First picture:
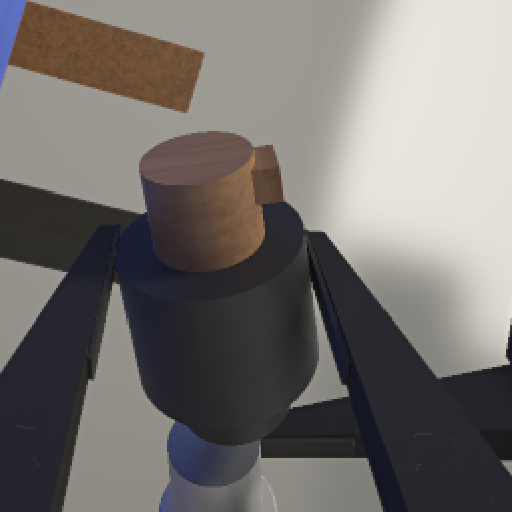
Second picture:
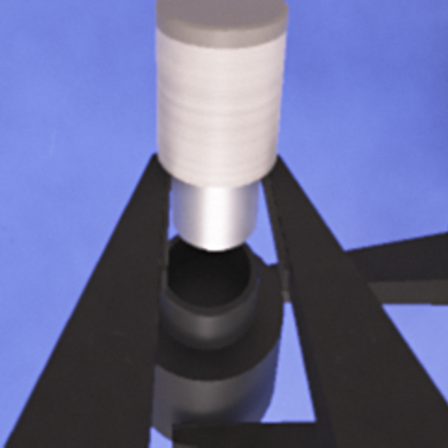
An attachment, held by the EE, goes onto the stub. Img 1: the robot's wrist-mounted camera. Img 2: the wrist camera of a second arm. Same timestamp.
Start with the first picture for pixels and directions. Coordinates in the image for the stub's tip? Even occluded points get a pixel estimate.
(213, 441)

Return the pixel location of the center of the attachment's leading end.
(235, 395)

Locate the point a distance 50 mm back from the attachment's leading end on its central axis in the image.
(200, 187)

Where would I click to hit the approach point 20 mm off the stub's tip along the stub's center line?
(209, 364)

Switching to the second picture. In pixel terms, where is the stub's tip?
(214, 216)

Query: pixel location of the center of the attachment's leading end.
(207, 266)

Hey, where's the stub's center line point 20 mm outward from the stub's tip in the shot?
(212, 279)

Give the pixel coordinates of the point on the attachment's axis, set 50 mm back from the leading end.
(203, 390)

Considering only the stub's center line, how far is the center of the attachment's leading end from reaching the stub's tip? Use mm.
10.2 mm

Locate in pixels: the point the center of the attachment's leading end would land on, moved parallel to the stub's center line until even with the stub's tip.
(208, 232)

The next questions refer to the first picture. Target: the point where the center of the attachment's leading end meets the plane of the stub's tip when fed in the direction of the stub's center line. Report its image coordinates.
(237, 433)

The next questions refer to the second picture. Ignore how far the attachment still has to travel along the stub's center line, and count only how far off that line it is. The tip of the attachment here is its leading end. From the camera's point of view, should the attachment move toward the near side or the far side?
Toward the far side.

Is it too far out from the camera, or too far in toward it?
Too far in toward the camera, 5.4 mm.

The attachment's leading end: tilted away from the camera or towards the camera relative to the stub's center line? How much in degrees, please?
Towards, 6°

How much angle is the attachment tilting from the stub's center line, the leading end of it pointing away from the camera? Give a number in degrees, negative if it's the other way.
-6
